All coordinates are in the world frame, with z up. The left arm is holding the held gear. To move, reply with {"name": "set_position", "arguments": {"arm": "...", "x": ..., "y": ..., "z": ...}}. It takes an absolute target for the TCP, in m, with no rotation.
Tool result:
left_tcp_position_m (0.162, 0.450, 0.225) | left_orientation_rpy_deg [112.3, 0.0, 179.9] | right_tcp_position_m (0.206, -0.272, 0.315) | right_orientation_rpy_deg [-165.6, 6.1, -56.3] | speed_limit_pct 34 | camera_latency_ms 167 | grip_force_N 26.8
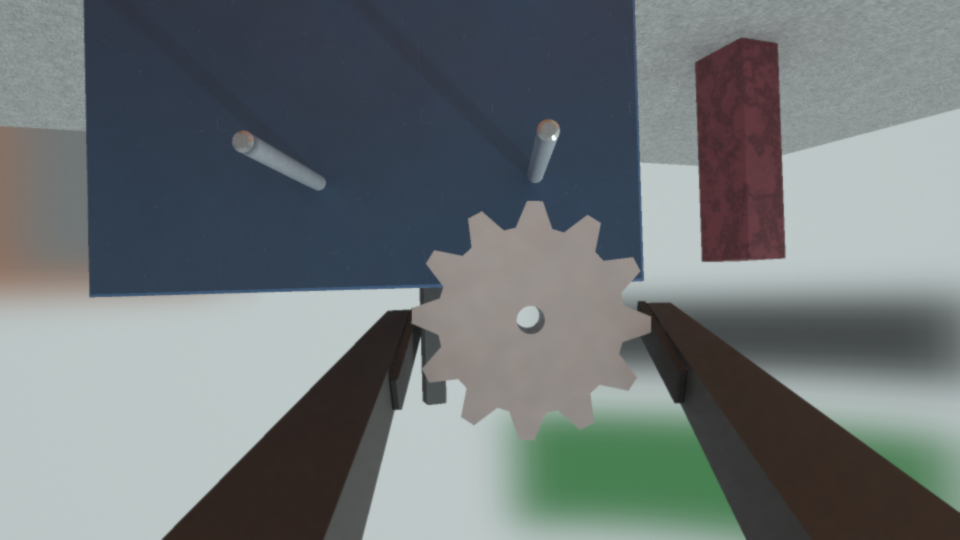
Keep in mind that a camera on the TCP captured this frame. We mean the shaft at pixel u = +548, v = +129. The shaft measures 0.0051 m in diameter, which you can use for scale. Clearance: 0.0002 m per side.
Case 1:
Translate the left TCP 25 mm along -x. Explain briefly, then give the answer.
Now at (0.162, 0.450, 0.225)
Move by (-0.025, 0.000, 0.000)
x: 0.162 - 0.025 = 0.137
y: 0.450 + 0.000 = 0.450
z: 0.225 + 0.000 = 0.225
Answer: {"name": "set_position", "arguments": {"arm": "left", "x": 0.137, "y": 0.450, "z": 0.225}}
